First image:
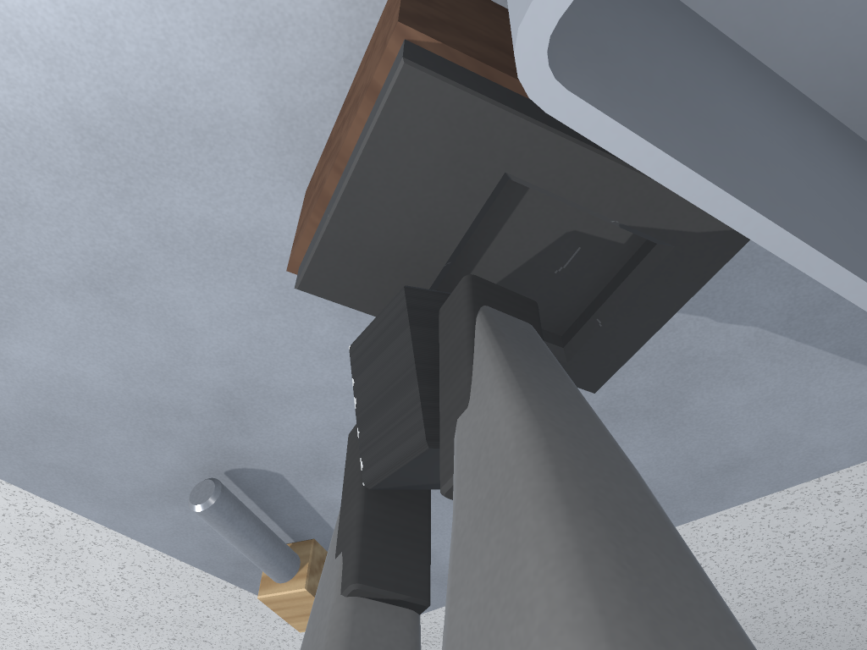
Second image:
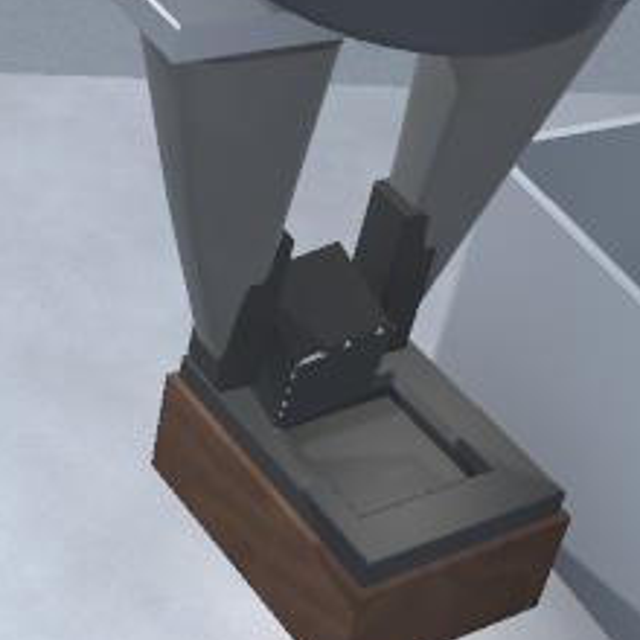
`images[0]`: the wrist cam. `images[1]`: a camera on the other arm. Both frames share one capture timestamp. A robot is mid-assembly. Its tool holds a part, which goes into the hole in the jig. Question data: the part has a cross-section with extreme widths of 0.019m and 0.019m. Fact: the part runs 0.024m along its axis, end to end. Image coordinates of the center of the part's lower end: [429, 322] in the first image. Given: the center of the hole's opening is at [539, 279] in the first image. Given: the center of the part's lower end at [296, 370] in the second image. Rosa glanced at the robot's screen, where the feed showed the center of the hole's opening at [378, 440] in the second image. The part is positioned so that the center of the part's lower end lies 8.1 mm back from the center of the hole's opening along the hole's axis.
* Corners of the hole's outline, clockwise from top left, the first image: [509, 185], [659, 250], [564, 354], [429, 305]
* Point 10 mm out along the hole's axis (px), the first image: [545, 323]
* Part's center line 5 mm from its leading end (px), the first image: [434, 351]
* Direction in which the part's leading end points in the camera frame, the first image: [-0.14, -0.89, 0.44]
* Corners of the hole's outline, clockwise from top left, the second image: [276, 415], [392, 377], [481, 467], [362, 510]
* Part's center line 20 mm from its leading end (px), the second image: [314, 312]
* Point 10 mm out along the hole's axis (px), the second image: [389, 399]
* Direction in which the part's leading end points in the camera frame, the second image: [-0.05, 0.48, 0.88]
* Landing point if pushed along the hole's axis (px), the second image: [288, 404]
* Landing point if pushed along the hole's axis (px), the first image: [430, 287]
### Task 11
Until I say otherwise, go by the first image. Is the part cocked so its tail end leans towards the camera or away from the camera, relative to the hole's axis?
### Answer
Away
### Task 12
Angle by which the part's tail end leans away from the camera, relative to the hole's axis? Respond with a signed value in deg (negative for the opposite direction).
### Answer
19
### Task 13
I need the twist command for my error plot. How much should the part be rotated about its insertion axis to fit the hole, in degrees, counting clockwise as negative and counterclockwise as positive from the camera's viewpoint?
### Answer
3°
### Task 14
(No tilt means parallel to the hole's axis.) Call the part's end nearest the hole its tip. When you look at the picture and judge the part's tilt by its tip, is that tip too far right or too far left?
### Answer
The tip is too far left.
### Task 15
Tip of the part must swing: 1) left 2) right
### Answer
2
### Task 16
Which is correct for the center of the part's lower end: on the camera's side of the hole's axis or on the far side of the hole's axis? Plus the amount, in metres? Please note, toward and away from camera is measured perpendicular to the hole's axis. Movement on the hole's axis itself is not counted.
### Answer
Far side, 0.001 m
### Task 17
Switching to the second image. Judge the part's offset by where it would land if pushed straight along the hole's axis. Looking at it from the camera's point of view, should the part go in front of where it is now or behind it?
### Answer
front
